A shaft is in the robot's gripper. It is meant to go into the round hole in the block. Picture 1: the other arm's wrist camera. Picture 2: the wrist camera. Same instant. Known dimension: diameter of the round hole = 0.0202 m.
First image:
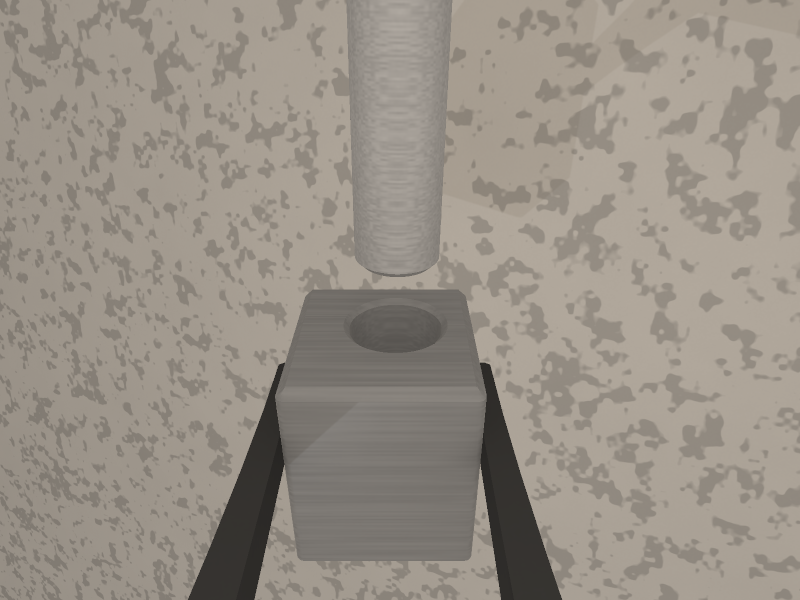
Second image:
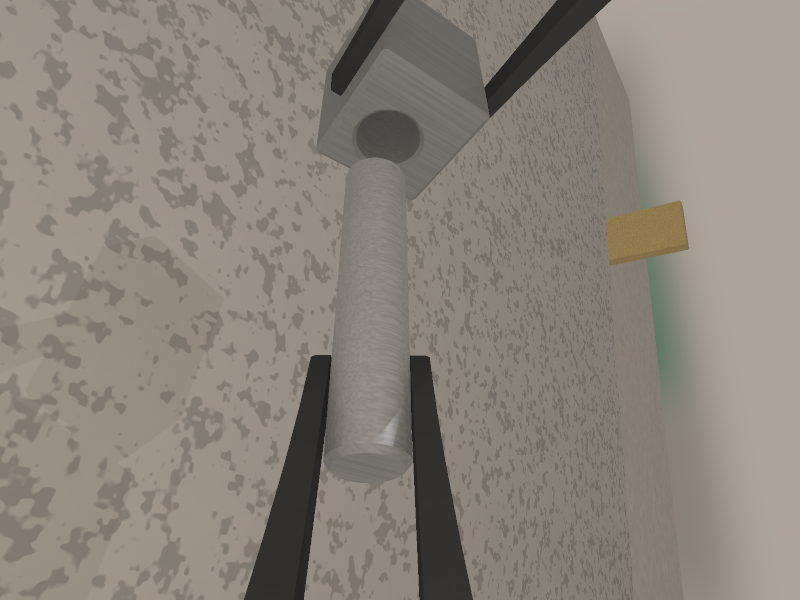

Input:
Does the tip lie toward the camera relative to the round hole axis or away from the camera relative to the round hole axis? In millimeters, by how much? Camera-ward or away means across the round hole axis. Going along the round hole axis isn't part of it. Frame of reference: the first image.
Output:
away, 6.2 mm

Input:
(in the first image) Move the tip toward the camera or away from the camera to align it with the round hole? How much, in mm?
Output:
toward, 6.2 mm

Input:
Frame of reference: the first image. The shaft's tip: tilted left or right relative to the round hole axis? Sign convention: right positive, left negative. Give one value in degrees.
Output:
-1

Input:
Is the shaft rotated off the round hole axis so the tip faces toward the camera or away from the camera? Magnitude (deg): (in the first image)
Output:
away, 1 degree

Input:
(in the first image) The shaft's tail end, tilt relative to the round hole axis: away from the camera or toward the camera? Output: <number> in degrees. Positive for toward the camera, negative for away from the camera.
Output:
1
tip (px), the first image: (396, 260)
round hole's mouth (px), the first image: (395, 323)
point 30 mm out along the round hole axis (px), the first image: (395, 189)
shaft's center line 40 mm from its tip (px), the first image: (398, 60)
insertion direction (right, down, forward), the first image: [0.00, 0.87, 0.49]
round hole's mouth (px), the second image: (388, 141)
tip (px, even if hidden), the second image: (375, 179)
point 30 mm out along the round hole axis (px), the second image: (387, 207)
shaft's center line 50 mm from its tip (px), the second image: (372, 308)
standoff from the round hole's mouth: 12.1 mm
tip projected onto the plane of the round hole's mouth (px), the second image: (376, 154)
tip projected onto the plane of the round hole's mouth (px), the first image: (397, 308)

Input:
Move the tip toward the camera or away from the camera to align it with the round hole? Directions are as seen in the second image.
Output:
toward

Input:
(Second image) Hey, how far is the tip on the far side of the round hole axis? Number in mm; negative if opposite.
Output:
5.1
